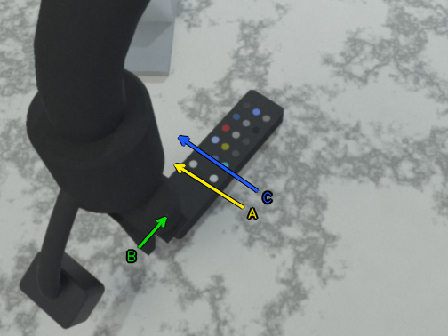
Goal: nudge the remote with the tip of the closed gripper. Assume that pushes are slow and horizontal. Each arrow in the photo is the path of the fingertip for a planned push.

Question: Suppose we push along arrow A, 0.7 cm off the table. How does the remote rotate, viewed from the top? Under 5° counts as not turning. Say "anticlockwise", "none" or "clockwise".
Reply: clockwise

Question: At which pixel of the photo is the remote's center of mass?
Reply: [217, 160]

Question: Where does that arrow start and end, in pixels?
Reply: From [242, 207] to [176, 165]
